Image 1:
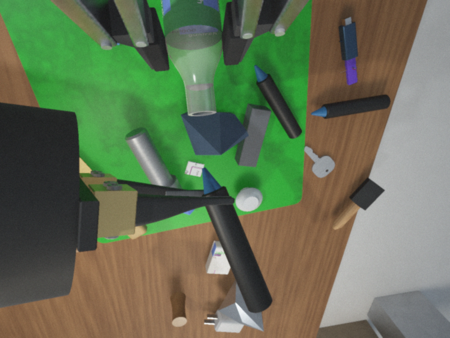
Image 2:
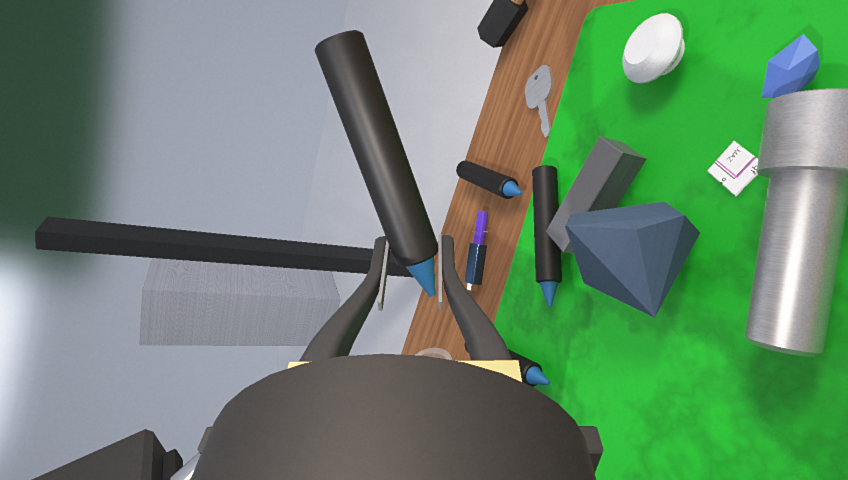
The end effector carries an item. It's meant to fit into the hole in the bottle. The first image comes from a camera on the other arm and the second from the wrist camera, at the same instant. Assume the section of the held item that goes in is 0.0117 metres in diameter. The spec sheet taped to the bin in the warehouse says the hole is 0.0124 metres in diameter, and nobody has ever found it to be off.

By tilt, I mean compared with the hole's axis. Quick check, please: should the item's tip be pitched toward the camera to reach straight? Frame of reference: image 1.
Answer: Yes
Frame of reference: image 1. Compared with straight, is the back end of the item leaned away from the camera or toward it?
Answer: Toward the camera
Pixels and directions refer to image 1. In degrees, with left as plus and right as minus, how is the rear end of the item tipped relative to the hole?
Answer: -16°
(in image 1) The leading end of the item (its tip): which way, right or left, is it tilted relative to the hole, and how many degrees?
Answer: Left, 16°
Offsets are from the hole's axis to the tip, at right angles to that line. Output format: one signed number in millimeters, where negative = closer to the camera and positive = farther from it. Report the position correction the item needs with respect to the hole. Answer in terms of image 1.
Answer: -4.8
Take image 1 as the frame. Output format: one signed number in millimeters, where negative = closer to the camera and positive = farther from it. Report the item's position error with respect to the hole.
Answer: 4.8
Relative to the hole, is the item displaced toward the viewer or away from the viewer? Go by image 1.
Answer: Away from the viewer
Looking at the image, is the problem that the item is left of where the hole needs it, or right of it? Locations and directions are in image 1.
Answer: It's left of it.
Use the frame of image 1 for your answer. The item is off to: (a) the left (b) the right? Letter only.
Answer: a
